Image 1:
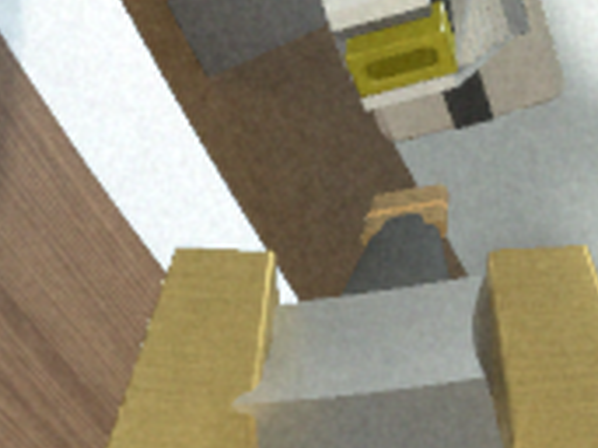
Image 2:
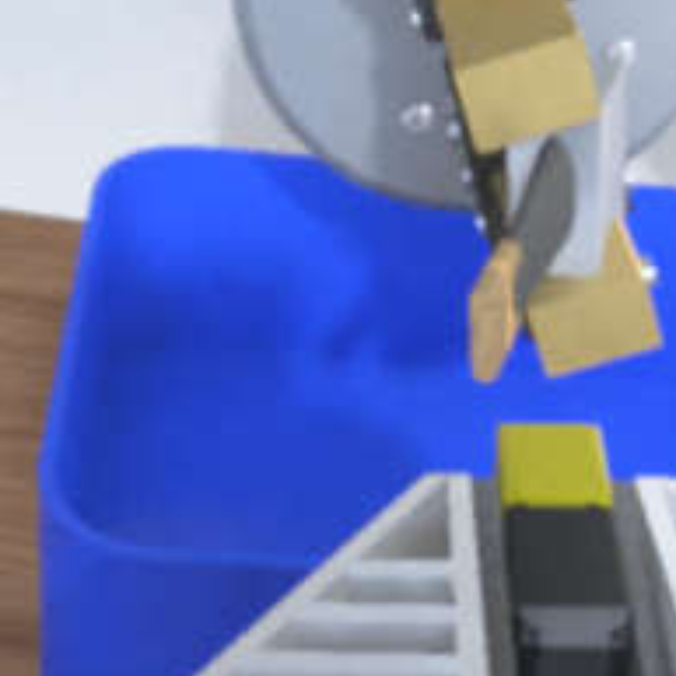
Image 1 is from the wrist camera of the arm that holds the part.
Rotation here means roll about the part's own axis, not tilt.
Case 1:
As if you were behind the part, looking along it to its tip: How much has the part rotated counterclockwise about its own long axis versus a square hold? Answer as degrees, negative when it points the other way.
12.6
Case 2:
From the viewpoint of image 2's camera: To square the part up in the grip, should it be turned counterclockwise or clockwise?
Counterclockwise
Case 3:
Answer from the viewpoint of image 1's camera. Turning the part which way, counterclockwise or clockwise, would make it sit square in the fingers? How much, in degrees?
Clockwise, 12.6°
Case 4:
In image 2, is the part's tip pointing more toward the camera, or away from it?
Toward
